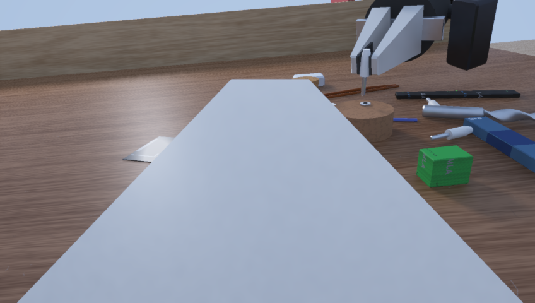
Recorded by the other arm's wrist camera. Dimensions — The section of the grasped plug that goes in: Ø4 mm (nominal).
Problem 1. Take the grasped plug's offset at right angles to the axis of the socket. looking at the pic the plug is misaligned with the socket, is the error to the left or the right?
to the left
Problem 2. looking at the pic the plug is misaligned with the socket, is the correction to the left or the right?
to the right
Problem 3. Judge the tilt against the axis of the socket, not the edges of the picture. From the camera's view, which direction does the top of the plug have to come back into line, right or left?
Left
